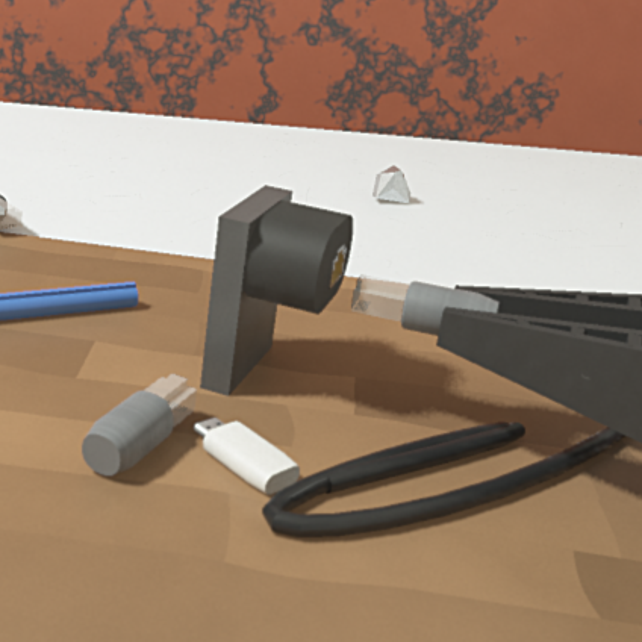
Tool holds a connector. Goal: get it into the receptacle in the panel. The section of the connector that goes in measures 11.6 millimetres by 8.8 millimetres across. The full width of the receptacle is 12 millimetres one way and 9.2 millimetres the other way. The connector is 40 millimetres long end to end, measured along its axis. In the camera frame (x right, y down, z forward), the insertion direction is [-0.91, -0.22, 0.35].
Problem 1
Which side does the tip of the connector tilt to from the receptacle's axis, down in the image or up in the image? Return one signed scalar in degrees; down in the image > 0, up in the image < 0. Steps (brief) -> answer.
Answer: Tip at (356, 293)
20 mm back along its center line: (424, 307)
If it were straight, that would be at (423, 310)
The difference has a component of 2.5 px up in the image
At about 3.45 px/mm, that's 2.5 / 3.45 = 0.7 mm
Its back end leans asin(0.7 / 20) = 2° that way, so its tip points down in the image
Final answer: 2
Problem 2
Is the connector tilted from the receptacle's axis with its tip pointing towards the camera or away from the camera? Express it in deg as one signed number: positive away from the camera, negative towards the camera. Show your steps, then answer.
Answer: If it were straight, the connector would be seen about 80° from end-on
It's seen about 80° from end-on
Its back end leans 80 - 80 = 0°
Final answer: 0
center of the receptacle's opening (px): (338, 268)
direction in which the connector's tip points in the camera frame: [-0.92, -0.18, 0.34]
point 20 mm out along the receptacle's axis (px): (402, 283)
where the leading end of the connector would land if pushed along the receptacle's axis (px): (330, 287)
